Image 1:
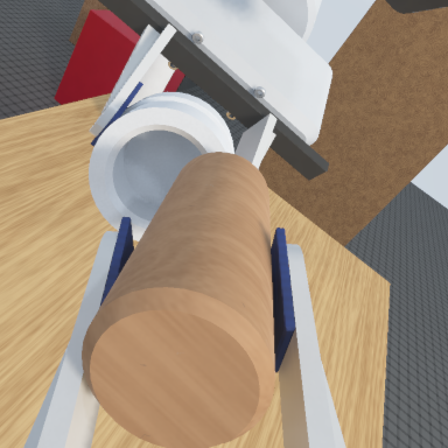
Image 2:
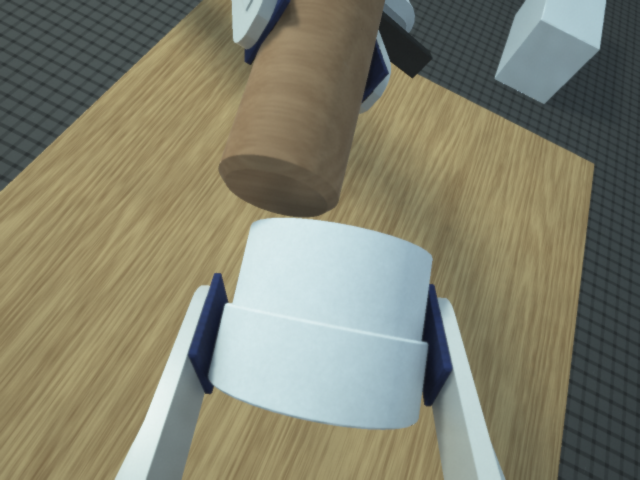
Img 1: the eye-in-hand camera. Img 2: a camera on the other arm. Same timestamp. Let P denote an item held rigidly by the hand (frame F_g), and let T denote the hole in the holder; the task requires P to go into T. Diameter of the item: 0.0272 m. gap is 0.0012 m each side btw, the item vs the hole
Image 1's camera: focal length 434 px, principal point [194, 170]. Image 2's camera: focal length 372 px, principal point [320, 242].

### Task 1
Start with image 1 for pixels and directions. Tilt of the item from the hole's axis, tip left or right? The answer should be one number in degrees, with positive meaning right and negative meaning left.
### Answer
+4

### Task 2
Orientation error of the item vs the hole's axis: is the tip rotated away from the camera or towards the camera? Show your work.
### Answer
If it were straight, the item would be seen about 19° from end-on
It's seen about 22° from end-on
Its back end leans 22 - 19 = 3° away from the camera, so its tip points towards the camera
Final answer: Towards

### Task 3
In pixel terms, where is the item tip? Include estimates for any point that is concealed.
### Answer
[221, 195]

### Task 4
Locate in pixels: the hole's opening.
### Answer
[159, 179]

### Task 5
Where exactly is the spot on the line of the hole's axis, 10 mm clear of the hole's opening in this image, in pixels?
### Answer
[154, 189]

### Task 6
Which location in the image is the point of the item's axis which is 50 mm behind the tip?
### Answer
[194, 297]

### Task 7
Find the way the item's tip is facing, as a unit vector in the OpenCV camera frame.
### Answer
[0.15, -0.30, 0.94]

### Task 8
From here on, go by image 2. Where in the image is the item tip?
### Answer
[276, 196]

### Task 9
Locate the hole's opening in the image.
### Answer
[339, 246]

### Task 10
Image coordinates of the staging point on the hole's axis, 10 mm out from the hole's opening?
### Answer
[346, 207]

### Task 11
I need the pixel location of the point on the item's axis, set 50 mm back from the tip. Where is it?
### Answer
[326, 22]

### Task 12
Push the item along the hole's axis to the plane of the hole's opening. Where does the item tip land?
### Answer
[270, 224]

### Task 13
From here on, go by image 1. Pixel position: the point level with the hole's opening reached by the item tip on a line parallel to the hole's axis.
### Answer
[221, 188]
